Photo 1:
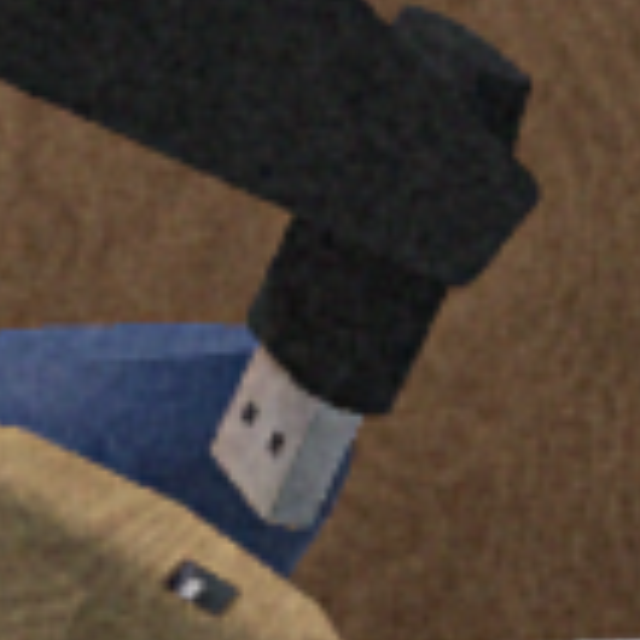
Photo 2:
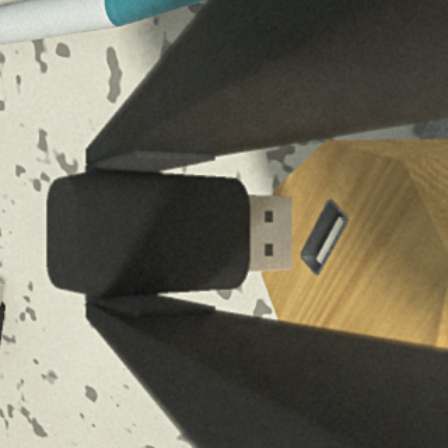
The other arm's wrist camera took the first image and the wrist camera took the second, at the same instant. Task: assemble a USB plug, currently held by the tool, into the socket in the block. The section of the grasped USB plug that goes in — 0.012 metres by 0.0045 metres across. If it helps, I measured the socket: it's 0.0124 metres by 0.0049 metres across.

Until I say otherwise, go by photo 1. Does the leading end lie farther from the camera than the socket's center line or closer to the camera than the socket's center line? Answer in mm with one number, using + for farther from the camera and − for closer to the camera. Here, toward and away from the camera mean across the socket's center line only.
-2
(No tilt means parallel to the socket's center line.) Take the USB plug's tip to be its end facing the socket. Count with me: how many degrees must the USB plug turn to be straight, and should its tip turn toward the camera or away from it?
9 degrees, toward the camera.
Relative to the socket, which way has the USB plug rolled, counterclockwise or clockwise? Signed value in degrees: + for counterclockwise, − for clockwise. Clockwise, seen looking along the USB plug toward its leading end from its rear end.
40
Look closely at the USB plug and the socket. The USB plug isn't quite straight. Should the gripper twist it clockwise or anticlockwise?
clockwise
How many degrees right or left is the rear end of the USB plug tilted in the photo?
5° left.
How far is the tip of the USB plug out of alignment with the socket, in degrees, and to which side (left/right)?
5 degrees, right
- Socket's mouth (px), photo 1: (202, 588)
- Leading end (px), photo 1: (257, 491)
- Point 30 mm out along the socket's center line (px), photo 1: (381, 289)
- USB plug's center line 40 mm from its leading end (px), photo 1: (454, 71)
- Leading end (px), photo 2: (282, 233)
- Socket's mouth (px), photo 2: (323, 237)
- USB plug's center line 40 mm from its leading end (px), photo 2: (77, 233)
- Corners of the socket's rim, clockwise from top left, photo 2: (329, 201), (346, 219), (316, 273), (301, 255)
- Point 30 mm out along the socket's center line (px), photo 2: (174, 251)
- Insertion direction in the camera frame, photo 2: [0.89, -0.07, 0.45]
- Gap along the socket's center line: 10 mm
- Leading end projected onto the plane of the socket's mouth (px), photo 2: (328, 229)
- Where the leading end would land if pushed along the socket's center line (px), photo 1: (197, 591)
